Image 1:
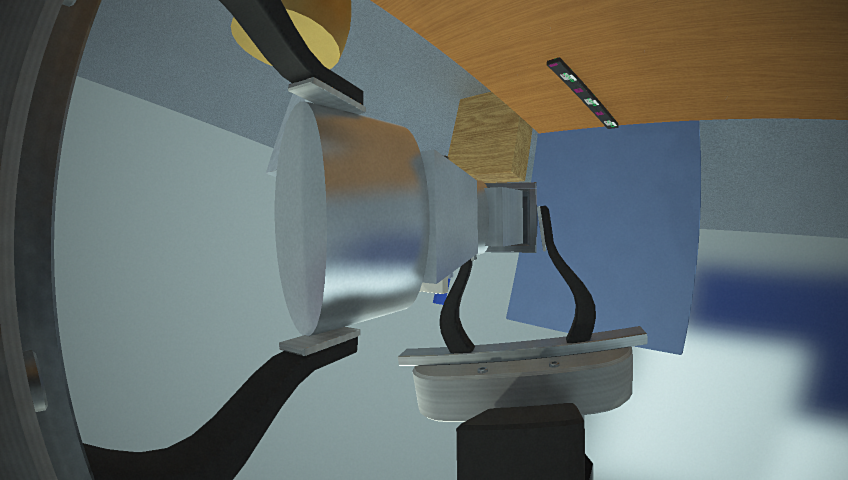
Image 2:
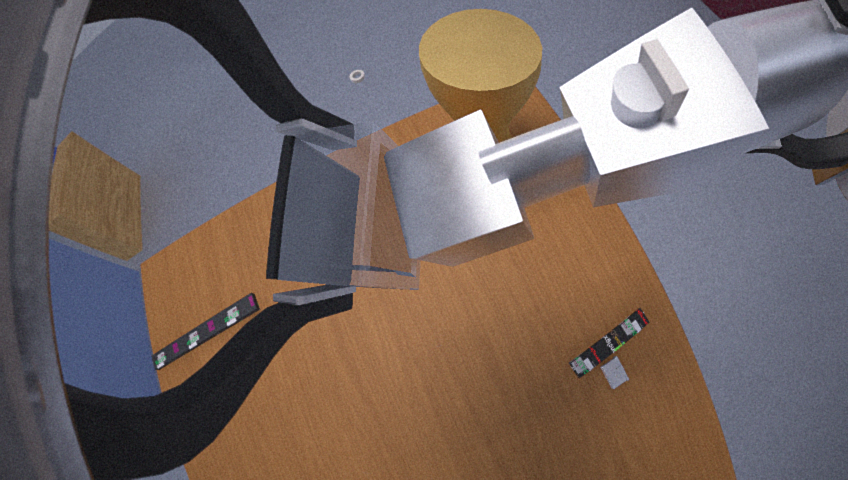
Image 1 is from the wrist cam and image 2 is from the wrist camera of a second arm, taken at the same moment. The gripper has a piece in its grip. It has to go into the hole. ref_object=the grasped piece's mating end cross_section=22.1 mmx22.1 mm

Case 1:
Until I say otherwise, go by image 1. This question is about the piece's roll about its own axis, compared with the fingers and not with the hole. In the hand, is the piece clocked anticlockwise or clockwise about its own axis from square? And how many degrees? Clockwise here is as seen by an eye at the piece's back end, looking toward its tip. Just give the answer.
0°

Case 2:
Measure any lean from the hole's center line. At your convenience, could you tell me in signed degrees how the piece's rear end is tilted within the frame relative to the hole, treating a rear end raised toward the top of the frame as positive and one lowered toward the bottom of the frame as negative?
-4°

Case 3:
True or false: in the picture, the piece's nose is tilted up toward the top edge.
True

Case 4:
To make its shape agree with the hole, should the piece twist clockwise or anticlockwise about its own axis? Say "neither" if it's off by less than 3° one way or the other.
neither

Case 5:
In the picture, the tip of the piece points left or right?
right

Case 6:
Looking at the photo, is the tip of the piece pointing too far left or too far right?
It's pointing too far right.

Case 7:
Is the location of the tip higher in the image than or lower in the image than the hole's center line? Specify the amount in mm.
0 mm

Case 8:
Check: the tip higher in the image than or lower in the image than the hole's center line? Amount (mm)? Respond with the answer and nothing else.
0 mm

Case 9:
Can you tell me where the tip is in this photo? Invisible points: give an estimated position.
(500, 217)

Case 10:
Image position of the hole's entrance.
(501, 217)

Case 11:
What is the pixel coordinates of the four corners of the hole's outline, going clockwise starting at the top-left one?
(476, 191), (527, 191), (527, 243), (476, 242)

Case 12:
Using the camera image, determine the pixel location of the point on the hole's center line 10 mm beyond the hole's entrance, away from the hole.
(499, 215)

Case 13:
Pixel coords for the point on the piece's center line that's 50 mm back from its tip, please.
(432, 217)

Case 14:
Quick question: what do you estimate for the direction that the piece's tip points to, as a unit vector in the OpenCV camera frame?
[0.61, -0.05, 0.79]

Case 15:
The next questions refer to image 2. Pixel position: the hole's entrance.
(399, 217)

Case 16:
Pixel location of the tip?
(417, 215)

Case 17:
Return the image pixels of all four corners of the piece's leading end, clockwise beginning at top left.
(383, 157), (424, 185), (447, 265), (409, 258)

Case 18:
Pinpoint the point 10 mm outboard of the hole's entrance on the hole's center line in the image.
(444, 216)

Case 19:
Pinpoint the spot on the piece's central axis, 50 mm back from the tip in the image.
(640, 131)

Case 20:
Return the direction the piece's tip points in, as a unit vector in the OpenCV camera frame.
[-0.89, 0.33, 0.32]

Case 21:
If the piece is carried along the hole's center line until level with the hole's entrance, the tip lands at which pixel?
(399, 216)

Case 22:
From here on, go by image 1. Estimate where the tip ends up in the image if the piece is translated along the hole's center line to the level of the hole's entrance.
(501, 217)

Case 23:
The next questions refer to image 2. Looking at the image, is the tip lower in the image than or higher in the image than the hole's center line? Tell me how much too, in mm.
0 mm
